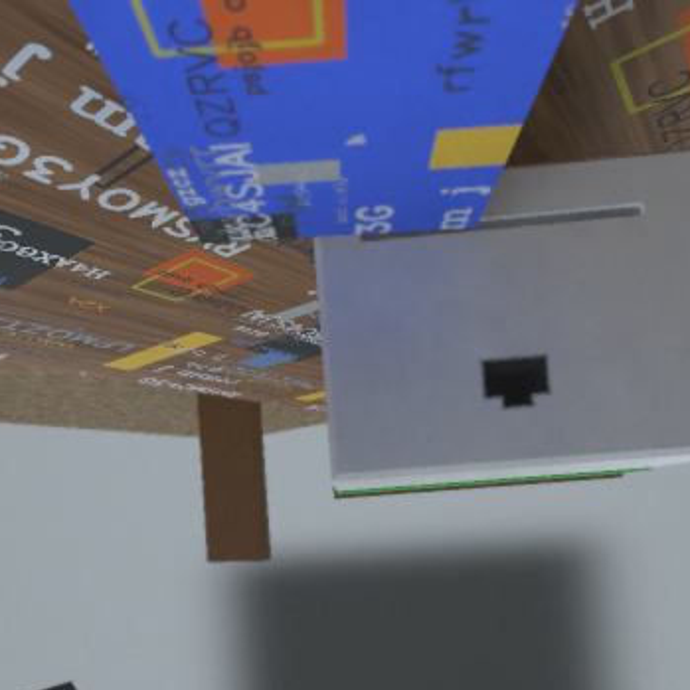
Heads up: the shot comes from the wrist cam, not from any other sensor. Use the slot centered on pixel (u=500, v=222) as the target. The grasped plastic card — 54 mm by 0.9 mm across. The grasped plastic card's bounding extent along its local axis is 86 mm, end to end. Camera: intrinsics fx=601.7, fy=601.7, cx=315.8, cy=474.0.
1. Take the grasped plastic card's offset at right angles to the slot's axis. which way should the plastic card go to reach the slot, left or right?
right
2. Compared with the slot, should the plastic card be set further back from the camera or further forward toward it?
Further back
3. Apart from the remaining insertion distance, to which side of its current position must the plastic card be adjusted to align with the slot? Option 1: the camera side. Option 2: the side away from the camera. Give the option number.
2
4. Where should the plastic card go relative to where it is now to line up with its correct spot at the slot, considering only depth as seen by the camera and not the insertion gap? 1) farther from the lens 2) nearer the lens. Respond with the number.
1
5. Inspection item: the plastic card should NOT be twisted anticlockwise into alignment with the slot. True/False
False
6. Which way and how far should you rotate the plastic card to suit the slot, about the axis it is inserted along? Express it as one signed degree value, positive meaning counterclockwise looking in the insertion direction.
+2°
